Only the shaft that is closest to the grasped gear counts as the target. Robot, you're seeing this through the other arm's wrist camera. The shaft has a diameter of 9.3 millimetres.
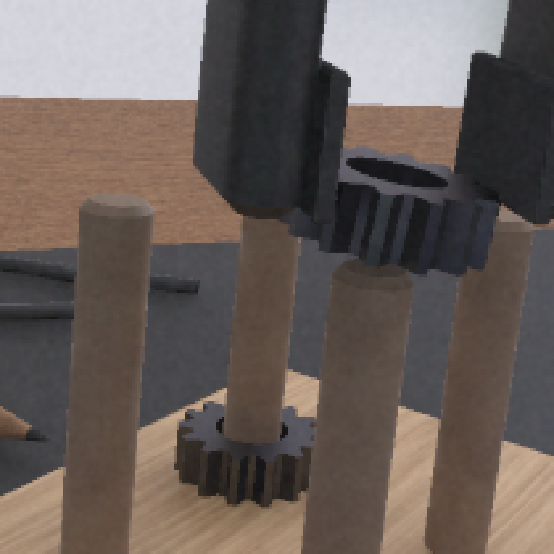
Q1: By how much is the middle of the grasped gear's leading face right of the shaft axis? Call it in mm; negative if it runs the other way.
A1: 0.4
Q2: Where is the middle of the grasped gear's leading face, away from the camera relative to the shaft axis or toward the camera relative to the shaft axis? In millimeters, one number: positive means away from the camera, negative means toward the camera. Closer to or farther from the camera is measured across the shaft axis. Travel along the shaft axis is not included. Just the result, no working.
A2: 1.7
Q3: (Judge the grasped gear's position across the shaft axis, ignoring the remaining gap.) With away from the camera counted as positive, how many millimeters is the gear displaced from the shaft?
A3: 1.7 mm
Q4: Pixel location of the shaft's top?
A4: (374, 267)
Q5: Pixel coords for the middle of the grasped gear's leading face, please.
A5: (381, 238)
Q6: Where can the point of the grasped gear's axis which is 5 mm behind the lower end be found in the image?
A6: (391, 195)
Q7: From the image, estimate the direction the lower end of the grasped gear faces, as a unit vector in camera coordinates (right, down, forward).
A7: [-0.20, 0.95, 0.23]
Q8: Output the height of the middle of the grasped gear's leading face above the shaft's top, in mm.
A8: 3.0 mm
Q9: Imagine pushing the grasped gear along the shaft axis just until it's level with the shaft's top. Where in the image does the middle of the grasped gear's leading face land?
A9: (378, 264)
